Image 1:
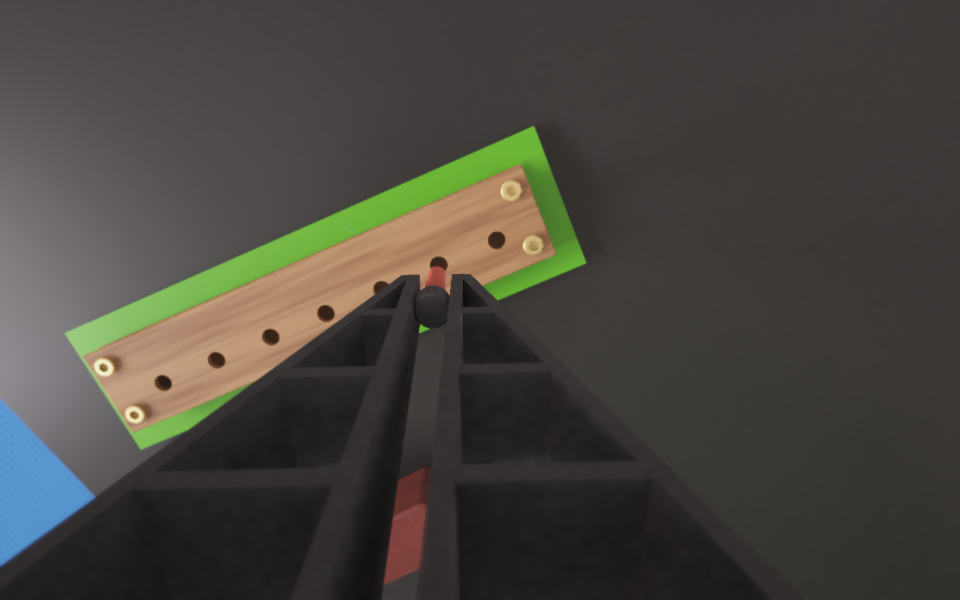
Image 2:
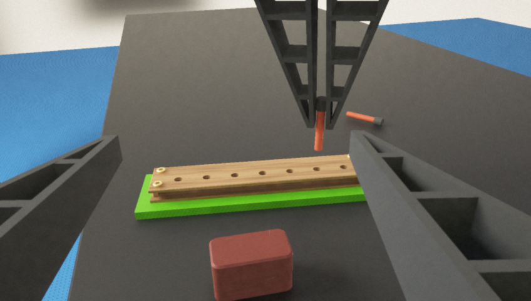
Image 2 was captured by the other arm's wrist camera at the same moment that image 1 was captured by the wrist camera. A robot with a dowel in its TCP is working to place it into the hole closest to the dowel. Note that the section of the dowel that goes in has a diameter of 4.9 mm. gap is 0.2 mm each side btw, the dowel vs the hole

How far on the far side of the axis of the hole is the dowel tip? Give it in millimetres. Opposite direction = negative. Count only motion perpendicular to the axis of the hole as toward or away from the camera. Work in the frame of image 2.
0.1
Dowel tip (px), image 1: (436, 275)
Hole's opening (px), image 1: (438, 265)
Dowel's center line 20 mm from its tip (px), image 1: (434, 293)
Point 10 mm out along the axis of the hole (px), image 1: (437, 271)
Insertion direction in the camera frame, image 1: [-0.03, -0.25, 0.97]
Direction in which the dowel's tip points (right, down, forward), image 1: [-0.05, -0.25, 0.97]
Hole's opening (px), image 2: (316, 168)
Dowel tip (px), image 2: (318, 149)
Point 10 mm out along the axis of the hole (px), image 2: (317, 156)
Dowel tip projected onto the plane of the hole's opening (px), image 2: (317, 168)
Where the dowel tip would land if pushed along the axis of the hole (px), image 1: (439, 264)
